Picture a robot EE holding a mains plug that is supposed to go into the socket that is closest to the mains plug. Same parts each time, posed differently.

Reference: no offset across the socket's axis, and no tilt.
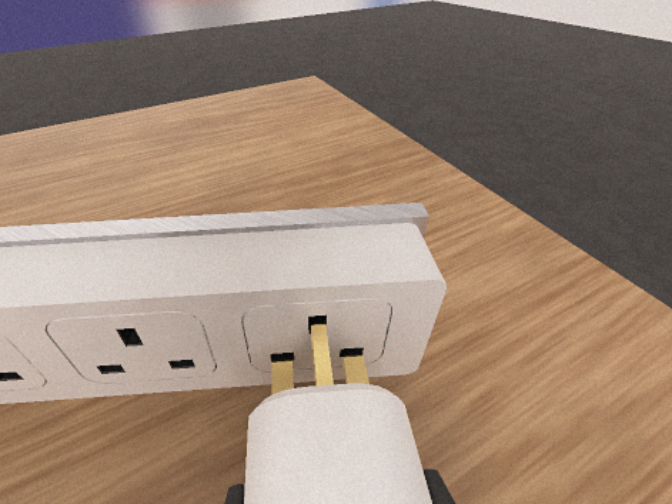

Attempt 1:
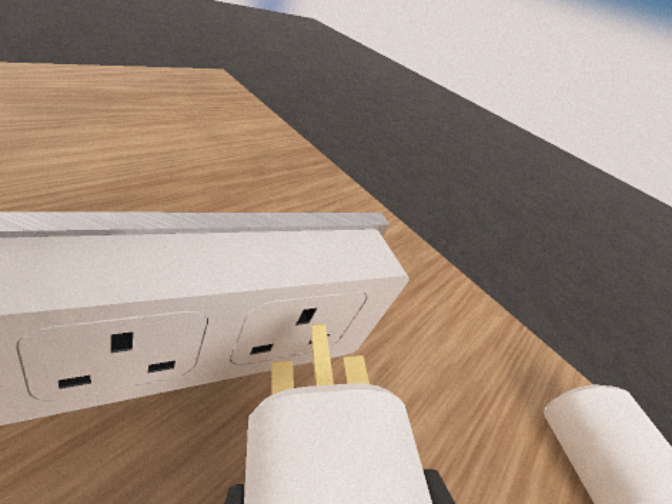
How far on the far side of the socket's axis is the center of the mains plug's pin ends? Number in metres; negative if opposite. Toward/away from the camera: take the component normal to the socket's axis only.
-0.0094
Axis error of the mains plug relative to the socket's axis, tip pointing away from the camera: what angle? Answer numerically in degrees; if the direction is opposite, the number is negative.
7
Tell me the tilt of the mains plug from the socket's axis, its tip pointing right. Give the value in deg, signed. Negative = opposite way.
13
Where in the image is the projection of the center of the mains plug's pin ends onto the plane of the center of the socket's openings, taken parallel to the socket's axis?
(306, 312)

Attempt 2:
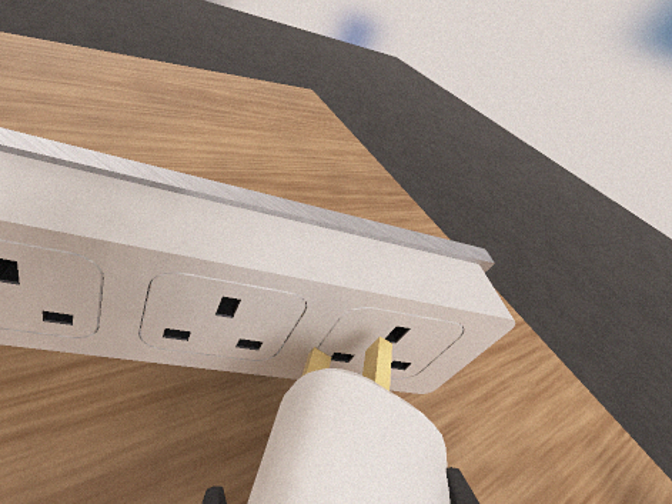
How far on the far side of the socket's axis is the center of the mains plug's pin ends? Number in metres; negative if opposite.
-0.0068
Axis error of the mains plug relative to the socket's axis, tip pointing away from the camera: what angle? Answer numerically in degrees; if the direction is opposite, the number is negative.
14
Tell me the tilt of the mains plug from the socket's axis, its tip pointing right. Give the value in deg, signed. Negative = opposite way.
18
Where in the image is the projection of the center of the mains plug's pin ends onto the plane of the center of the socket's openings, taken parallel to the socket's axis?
(362, 340)

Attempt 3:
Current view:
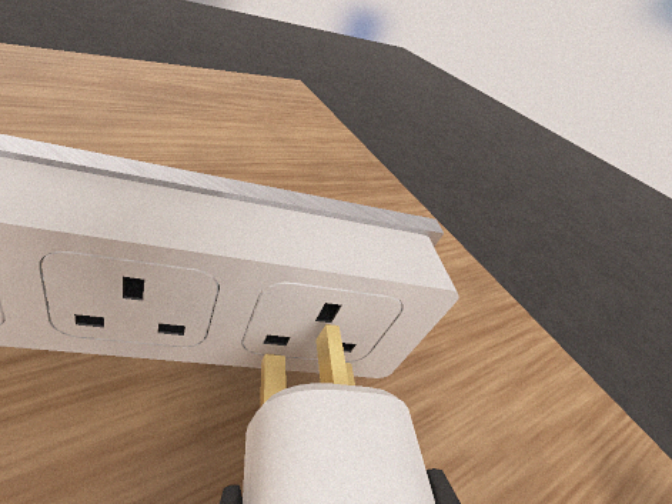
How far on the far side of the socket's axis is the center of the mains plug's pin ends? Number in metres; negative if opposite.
0.0029
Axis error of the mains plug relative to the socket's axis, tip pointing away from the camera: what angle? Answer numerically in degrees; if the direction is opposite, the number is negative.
0
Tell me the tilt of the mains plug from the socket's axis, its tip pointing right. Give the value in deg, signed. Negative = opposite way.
0
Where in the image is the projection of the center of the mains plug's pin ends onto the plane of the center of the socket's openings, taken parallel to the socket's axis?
(316, 333)

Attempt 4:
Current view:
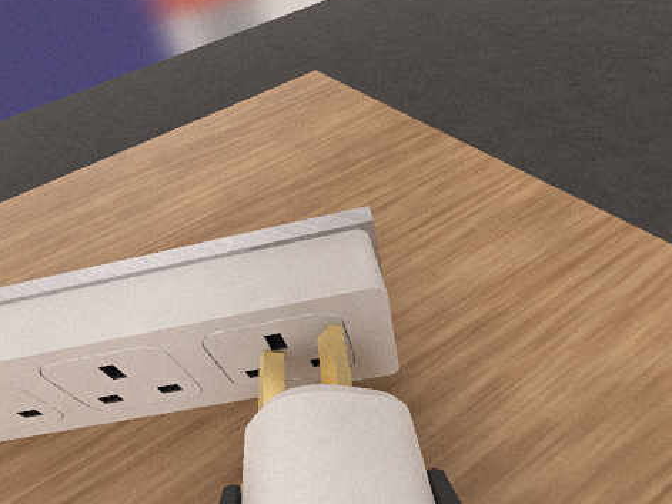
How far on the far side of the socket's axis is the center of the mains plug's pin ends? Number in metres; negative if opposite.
-0.0084
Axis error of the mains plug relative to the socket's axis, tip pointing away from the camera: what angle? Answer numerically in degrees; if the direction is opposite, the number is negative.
-1
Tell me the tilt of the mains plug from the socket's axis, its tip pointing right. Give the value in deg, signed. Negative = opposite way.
0
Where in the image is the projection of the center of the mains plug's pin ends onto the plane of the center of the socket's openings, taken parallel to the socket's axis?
(317, 337)

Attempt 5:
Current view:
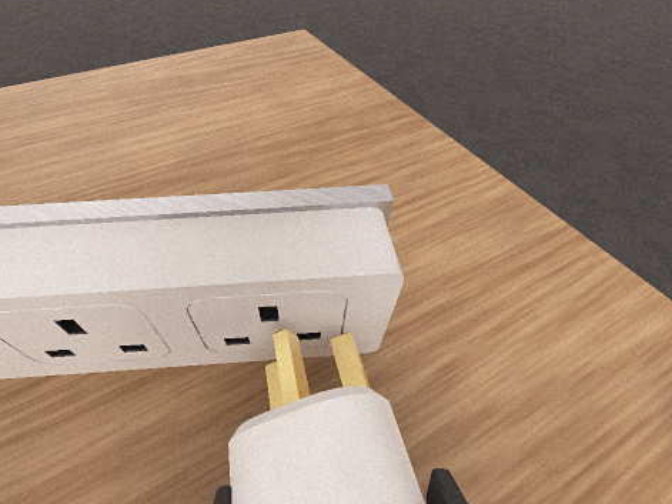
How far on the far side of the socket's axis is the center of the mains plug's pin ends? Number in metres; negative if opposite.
0.0024
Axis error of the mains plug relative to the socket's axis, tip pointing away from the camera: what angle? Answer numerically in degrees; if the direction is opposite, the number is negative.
0
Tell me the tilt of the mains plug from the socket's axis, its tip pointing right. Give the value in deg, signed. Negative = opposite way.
-9
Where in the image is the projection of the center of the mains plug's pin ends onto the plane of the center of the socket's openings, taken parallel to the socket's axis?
(295, 327)
